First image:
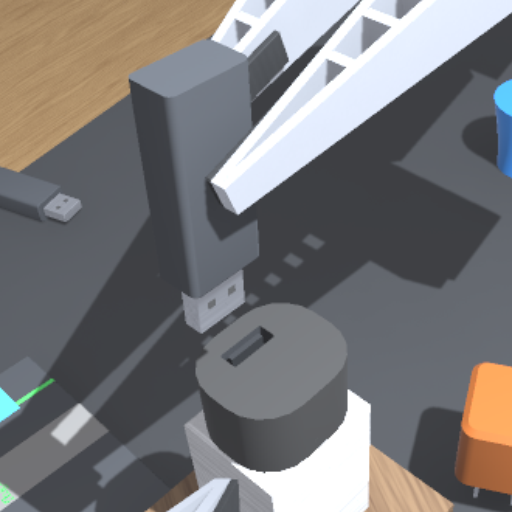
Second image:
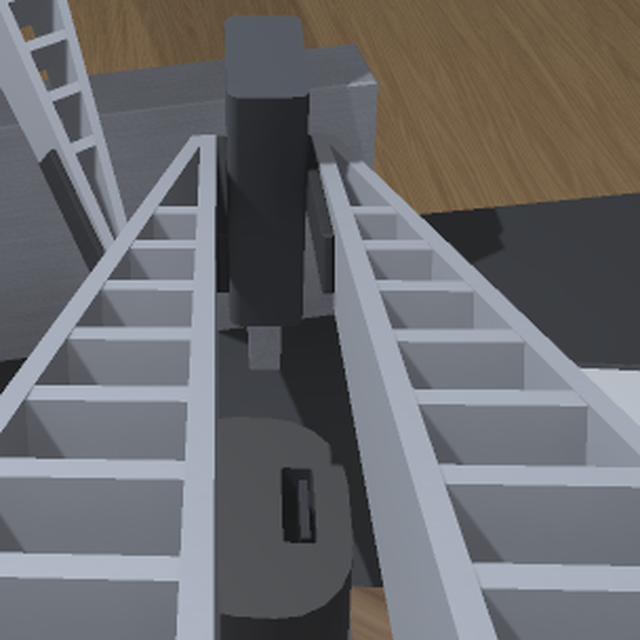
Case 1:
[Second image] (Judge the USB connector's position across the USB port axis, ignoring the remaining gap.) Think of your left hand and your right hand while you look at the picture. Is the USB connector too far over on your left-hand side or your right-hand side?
It's too far over on the left-hand side.
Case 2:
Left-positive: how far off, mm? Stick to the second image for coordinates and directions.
5.4 mm
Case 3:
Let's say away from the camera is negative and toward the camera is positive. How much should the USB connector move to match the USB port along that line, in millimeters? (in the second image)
+10.6 mm
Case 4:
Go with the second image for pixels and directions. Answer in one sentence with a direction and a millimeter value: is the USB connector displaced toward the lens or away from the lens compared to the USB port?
It is displaced 10.6 mm away from the lens.
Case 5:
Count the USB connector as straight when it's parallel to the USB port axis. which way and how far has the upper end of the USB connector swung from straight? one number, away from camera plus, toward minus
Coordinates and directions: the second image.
-3°
